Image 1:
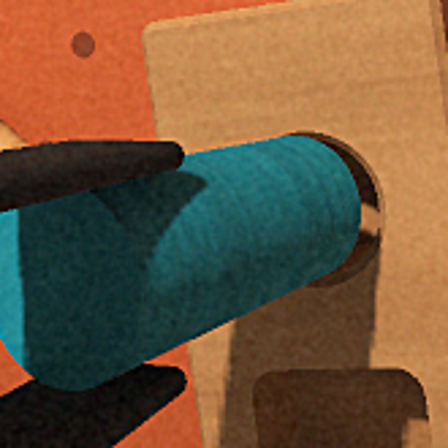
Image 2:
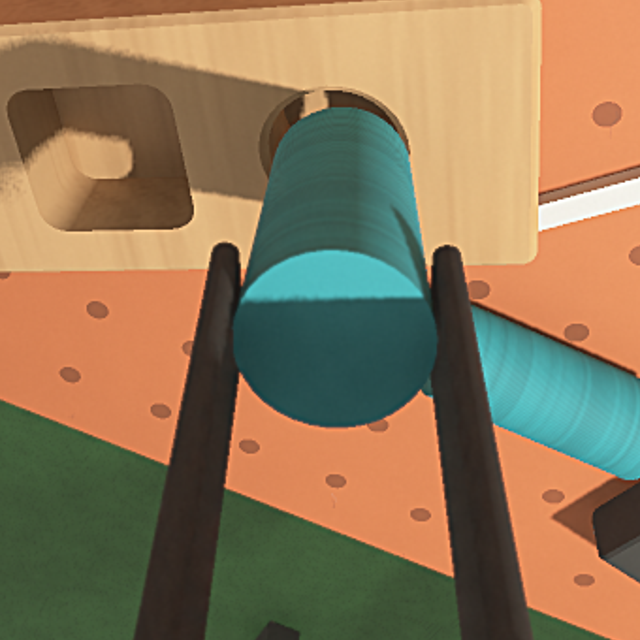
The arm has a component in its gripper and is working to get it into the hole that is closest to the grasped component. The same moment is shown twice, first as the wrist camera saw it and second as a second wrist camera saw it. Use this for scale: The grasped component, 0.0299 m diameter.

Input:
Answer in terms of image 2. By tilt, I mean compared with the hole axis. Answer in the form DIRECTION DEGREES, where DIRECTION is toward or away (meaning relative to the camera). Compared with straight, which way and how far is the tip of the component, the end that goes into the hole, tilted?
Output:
away 11.5

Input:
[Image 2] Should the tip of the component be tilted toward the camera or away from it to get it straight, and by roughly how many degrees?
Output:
Toward the camera, 11.5°

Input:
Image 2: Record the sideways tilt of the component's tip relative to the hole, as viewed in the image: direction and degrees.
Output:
Left, 2.2°

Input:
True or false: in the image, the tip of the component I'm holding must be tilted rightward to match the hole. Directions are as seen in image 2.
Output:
True

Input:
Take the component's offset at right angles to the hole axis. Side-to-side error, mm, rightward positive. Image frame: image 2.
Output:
2.4 mm

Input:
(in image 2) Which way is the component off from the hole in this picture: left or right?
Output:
right
